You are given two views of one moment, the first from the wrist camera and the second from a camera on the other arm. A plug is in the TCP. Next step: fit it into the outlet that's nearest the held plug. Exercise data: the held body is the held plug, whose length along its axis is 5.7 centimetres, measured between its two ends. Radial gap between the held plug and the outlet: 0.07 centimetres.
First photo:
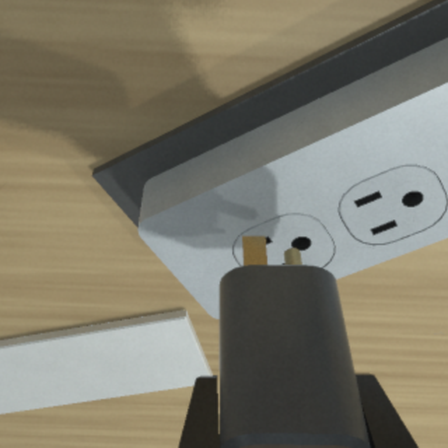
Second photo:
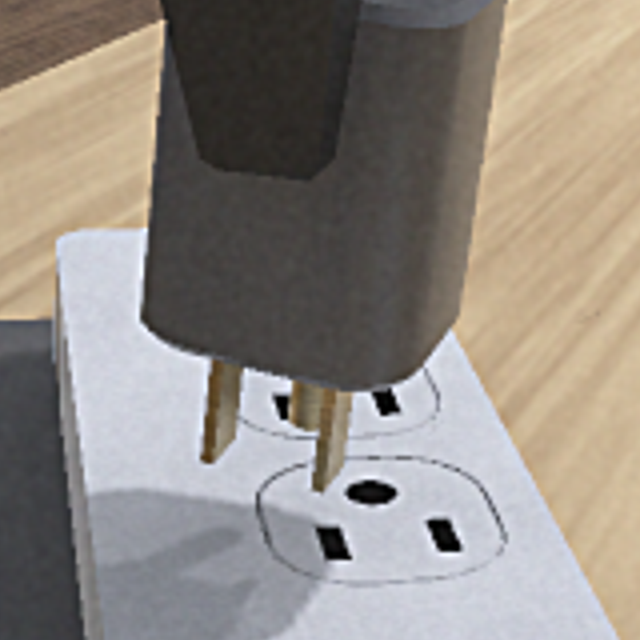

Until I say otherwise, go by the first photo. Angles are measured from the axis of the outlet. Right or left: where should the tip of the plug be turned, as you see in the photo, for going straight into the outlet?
left

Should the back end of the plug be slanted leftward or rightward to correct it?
It should be slanted rightward.

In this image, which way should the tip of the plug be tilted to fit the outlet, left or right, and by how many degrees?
Left, 2 degrees

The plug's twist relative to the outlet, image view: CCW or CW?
CW

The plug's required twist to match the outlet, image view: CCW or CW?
CCW

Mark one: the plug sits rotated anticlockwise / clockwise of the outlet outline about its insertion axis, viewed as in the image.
clockwise

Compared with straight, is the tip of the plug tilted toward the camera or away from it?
The tip is tilted 4° toward the camera.

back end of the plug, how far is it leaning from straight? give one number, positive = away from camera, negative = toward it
+4°

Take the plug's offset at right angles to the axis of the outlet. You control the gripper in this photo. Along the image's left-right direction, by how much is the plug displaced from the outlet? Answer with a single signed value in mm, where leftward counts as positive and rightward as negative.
+4 mm

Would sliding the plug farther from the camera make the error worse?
No

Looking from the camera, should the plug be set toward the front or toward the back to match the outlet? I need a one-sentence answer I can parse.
It should be set toward the back.

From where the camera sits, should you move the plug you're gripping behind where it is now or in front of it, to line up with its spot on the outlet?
Behind
